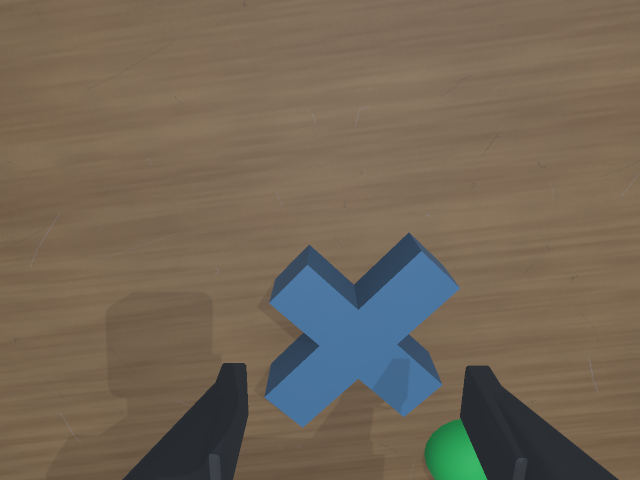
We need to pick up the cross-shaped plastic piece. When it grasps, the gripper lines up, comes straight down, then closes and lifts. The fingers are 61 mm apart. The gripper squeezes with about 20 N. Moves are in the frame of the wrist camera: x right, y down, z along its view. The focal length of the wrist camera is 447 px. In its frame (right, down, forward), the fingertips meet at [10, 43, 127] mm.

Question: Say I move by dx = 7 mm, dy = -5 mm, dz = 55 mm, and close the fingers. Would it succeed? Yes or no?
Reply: Yes
